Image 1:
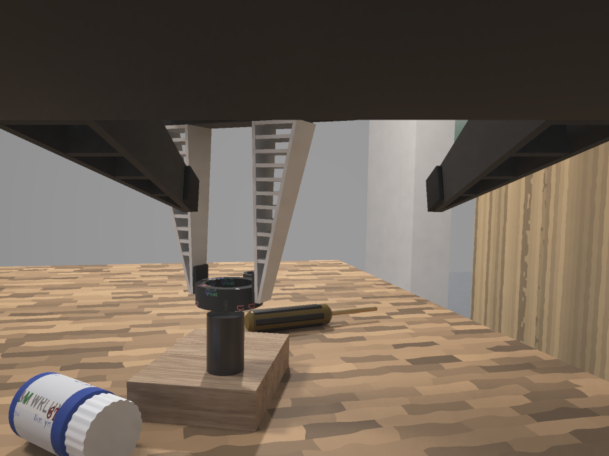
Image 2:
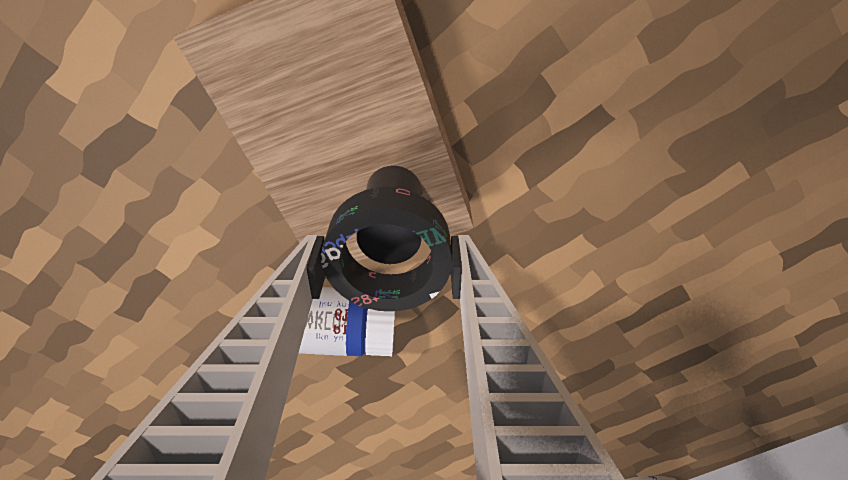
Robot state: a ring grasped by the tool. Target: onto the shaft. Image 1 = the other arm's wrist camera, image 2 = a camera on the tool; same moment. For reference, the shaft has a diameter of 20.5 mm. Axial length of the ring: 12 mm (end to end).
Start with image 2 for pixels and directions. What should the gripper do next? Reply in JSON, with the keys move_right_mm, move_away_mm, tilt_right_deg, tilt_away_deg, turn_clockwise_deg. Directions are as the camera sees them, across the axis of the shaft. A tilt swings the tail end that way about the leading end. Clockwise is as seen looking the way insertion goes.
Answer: {"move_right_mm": -0.2, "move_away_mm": 2.9, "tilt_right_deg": 0, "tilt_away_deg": 0, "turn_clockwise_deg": 0}

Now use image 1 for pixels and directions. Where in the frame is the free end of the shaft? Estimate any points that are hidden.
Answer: (225, 313)

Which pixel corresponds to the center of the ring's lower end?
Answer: (229, 303)

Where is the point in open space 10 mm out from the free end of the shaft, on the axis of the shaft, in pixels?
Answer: (225, 295)

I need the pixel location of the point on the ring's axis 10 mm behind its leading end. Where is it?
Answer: (229, 285)

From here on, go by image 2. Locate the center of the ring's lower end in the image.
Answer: (389, 240)

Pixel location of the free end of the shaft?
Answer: (388, 238)

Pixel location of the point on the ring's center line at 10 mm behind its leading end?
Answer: (387, 260)

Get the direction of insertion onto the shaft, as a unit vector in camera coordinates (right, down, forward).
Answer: [0.00, -0.56, 0.83]

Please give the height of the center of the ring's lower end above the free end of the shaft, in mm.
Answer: 5 mm

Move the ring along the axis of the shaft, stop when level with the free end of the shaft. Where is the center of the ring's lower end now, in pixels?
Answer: (390, 230)

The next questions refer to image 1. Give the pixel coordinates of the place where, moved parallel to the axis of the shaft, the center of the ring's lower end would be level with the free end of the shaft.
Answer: (229, 312)

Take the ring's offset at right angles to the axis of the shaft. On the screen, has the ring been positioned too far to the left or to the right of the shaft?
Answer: It has been positioned too far to the right.

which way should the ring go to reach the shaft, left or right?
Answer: left
